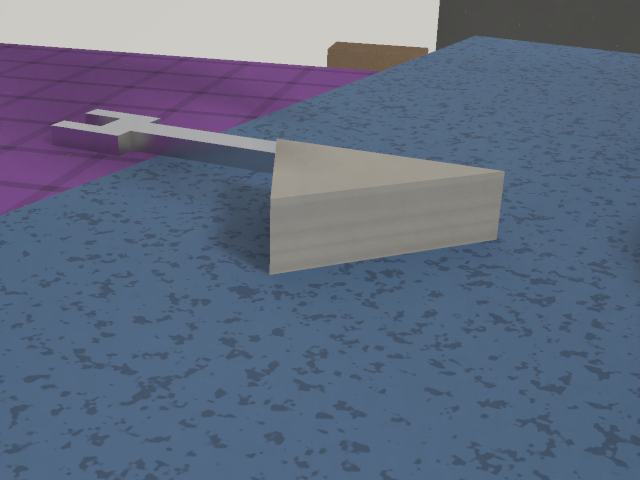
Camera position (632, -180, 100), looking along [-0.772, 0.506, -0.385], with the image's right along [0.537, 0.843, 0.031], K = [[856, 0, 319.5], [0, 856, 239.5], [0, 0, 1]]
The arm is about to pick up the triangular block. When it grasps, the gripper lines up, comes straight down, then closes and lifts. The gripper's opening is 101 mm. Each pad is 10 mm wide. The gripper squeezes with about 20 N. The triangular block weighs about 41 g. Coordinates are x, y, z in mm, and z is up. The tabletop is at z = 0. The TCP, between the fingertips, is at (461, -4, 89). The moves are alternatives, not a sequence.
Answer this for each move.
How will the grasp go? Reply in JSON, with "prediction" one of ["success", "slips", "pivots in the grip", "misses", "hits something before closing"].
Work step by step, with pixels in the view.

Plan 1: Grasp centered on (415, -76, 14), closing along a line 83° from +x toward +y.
Open fingertips: (38, 218) and (365, 177)
Their height above the table: 14 mm
Way in: a finger hits the triangular block at (374, 154).
Answer: {"prediction": "hits something before closing"}

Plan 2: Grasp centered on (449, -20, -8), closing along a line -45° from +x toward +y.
Open fingertips: (407, 346) and (444, 211)
Their height above the table: -8 mm
Way in: a finger hits the wrench at (454, 169).
Answer: {"prediction": "hits something before closing"}
